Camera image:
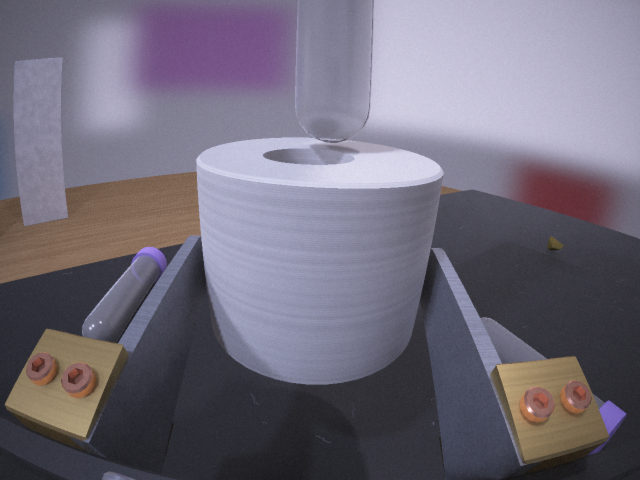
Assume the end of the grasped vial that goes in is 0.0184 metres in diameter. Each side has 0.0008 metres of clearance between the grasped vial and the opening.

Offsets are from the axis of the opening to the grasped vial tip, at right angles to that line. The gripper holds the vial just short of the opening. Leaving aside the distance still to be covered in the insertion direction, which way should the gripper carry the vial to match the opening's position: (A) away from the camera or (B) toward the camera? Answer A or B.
B
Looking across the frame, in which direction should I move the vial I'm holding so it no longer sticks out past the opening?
To the left.
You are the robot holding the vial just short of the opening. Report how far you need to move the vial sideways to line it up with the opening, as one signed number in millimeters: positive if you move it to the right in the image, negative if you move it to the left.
-5.1 mm
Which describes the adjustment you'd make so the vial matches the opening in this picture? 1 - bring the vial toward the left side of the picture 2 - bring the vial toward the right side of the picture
1
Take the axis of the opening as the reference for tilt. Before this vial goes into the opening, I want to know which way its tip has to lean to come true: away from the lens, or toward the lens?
Away from the lens
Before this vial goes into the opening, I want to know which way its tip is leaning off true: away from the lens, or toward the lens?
Toward the lens
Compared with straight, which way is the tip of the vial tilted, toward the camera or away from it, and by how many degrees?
Toward the camera, 1.8°
